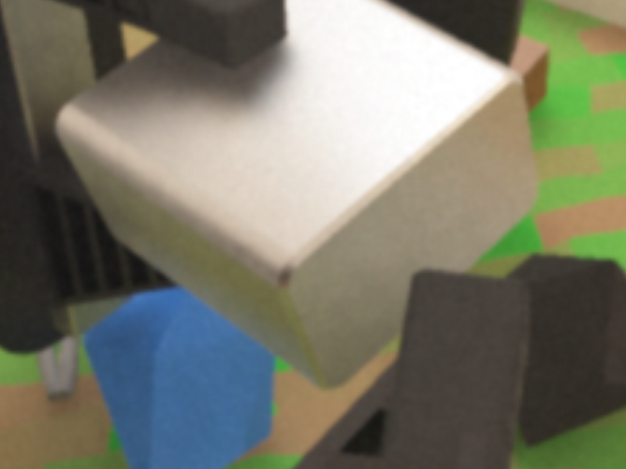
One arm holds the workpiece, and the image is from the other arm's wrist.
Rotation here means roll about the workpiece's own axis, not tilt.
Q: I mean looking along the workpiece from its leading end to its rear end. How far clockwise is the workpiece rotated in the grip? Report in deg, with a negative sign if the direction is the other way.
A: -15
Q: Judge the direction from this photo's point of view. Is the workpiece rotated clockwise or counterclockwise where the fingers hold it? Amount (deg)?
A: Counterclockwise, 15 deg
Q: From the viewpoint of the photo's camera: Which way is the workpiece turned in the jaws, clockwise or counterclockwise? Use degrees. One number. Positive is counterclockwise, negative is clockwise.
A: 15
